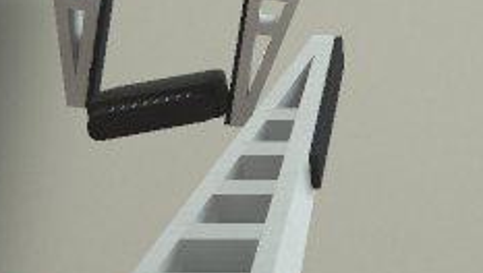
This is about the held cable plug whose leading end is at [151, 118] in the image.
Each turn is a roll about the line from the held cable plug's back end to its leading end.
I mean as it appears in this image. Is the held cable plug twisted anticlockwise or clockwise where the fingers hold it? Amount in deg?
18.4° anticlockwise

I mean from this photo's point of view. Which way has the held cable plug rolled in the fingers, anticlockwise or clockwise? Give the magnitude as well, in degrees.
18.4° anticlockwise

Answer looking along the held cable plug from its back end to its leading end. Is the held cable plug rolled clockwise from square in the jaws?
Yes
